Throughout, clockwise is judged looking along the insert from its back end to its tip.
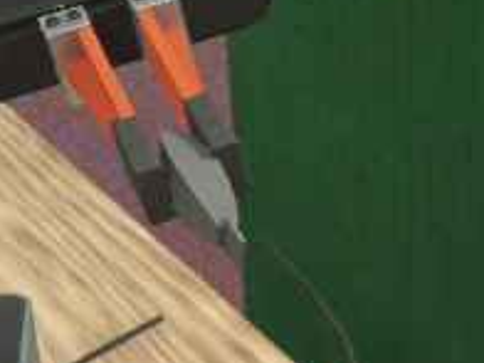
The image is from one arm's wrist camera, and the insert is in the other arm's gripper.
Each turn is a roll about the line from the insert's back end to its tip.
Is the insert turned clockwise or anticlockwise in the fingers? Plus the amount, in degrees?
Anticlockwise, 15°
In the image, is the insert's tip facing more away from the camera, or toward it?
Toward
